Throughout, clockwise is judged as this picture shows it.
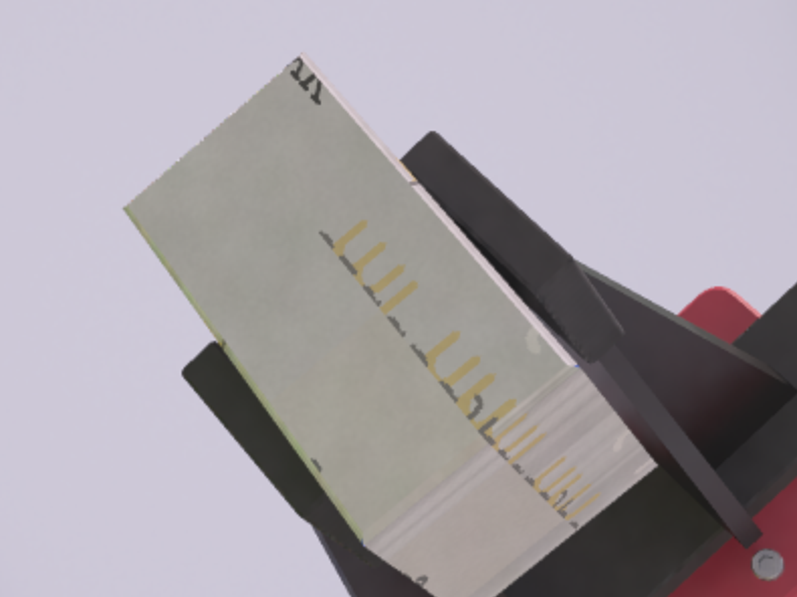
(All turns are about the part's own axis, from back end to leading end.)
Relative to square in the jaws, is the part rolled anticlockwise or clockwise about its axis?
clockwise
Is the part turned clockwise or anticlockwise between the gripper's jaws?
clockwise
